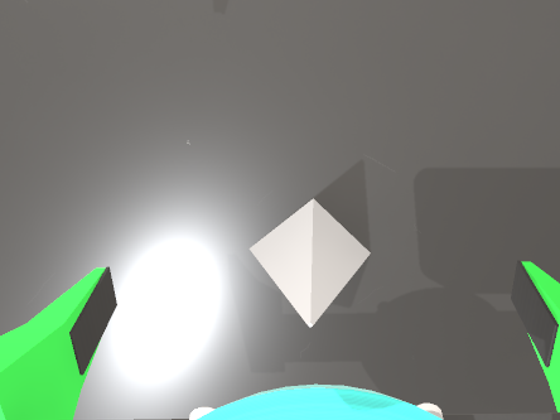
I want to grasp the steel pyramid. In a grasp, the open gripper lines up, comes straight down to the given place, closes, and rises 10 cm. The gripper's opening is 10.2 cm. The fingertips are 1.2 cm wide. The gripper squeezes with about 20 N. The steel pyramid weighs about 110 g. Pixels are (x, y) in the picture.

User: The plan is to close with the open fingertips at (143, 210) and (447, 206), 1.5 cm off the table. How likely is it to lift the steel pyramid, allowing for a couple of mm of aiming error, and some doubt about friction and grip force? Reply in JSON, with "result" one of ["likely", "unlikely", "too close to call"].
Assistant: {"result": "unlikely"}
